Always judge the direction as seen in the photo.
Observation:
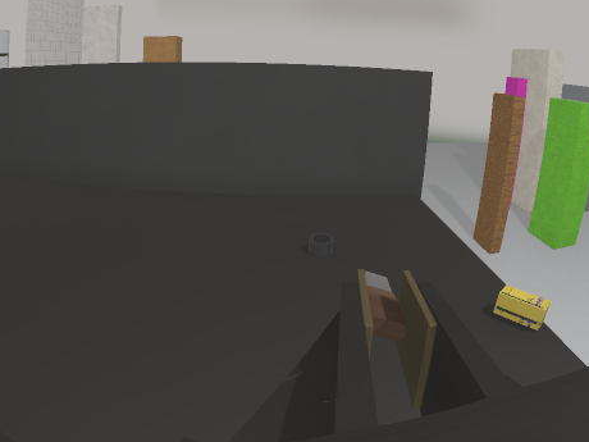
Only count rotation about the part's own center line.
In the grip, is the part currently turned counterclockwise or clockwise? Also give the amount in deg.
16° clockwise
